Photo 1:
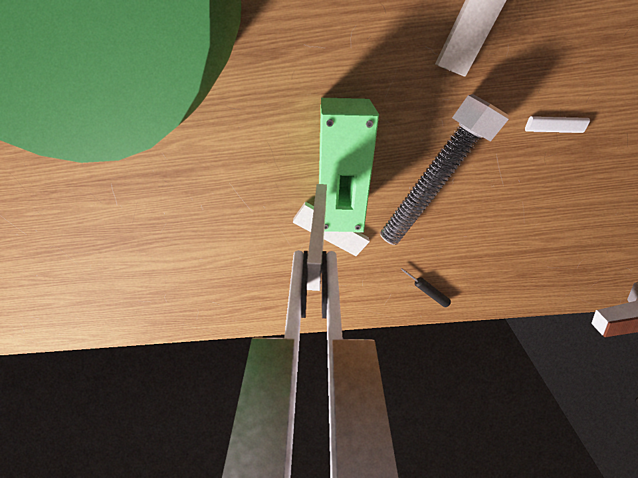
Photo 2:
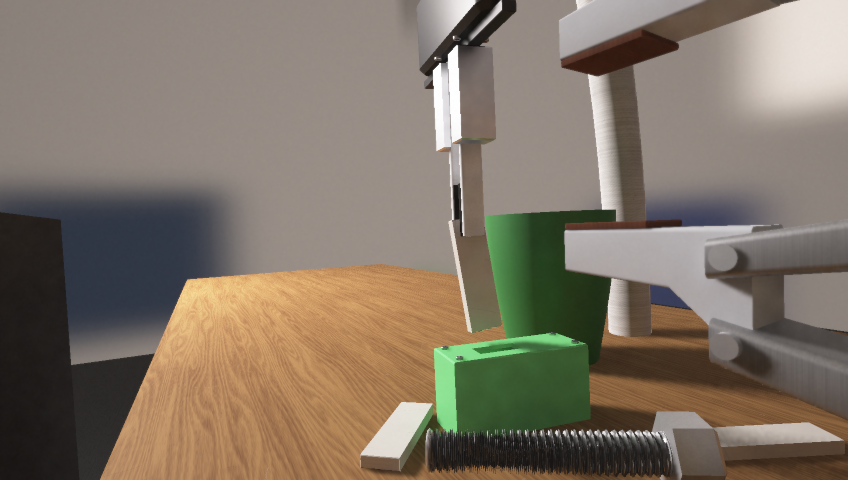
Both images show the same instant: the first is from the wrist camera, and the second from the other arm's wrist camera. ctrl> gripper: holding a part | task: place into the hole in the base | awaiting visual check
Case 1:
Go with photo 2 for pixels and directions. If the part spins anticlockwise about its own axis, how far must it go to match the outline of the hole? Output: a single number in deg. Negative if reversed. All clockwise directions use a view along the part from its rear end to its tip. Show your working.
Across its tip, its midline runs from [470, 332] to [499, 324]
Matched to the hole, that would run from [470, 332] to [499, 324]
So it's rolled about 0°
=> 0
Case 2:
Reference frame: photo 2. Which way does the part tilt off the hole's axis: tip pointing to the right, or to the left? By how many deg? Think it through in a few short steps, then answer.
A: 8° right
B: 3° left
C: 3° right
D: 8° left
Tip at [485, 328]
50 mm back along its center line: [471, 252]
If it were straight, that would be at [481, 251]
The difference has a component of 10.3 px to the left
At about 1.56 px/mm, that's 10.3 / 1.56 = 6.6 mm
Its rear end leans asin(6.6 / 50) = 8° that way, so its tip points to the right
=> A
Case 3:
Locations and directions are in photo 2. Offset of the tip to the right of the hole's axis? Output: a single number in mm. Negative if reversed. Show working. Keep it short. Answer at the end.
Tip at [485, 328], hole at [497, 348]
Gap along the axis ≈ 8.6 mm
Pushed straight in, it lands at [485, 341]
Its miss has a component of 11.1 px to the left
Scale that way ≈ 1.6 px/mm
Offset = 11.1 / 1.6 = 6.9 mm
=> -6.9
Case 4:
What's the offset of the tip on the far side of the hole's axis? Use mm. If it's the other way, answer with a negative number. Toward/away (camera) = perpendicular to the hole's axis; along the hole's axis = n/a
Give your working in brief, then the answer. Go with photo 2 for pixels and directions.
Photo 2: tip at [485, 328], hole at [497, 348]
Photo 1: tip at [321, 197], hole at [346, 192]
Let g be the gap along the axis, d the offset away from photo 2's camera, and s the offset to the right in photo 2
s ≈ -6.9 mm
In photo 2 it looks 12.5 mm out along the axis: 0.97 g + 0.26 d = 12.5
In photo 1 it looks -17.1 mm across the axis (right is positive): -0.8 d + 0.6 s = -17.1
Solving: g = 8.5 mm, d = 16.2 mm
=> 16.2
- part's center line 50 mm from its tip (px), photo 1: [316, 247]
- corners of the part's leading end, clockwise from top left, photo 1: [316, 183], [327, 183], [325, 209], [316, 209]
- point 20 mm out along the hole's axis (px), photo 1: [348, 206]
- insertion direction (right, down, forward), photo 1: [0.00, -0.58, 0.82]
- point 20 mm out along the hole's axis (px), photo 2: [495, 315]
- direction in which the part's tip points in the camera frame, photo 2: [0.18, 0.98, 0.02]
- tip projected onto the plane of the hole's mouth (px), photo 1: [321, 191]
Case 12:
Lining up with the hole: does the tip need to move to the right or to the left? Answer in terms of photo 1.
right
